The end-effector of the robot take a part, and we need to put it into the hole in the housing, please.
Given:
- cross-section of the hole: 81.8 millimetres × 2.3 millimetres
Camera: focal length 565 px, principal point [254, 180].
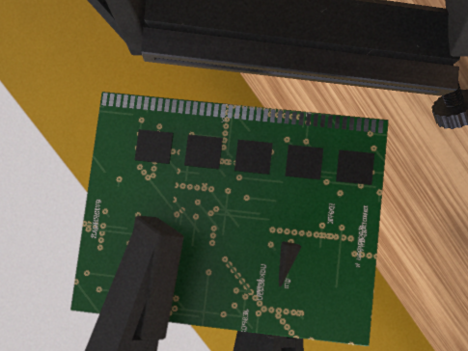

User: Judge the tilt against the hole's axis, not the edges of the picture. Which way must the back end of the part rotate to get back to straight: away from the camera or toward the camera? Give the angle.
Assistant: Away from the camera, 4°

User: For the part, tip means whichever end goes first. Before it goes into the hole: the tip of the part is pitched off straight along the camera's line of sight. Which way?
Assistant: Away from the lens

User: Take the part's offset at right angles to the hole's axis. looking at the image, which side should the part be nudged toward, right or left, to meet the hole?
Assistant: right

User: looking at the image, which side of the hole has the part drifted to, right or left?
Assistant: left

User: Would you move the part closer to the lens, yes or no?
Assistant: No

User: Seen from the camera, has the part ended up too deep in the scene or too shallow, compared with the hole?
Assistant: Too shallow

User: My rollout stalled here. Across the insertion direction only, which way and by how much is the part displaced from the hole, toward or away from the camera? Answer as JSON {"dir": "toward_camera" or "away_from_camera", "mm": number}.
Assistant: {"dir": "toward_camera", "mm": 2.1}
